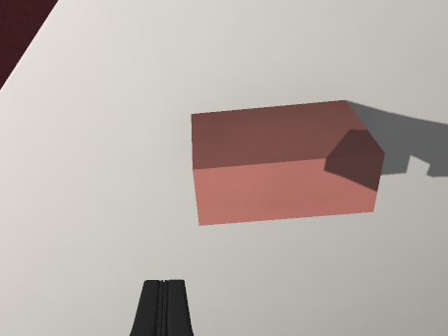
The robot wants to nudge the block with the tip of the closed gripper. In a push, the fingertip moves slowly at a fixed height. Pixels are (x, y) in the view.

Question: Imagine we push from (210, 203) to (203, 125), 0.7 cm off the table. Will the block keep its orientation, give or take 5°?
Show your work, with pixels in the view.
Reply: In the view, it goes mostly up.
The center of mass is at (275, 159). Projected to the push's height, it's at (268, 138).
The push's line passes left of the center of mass.
Pushing up, left of the center of mass, turns it clockwise.
Answer: No.
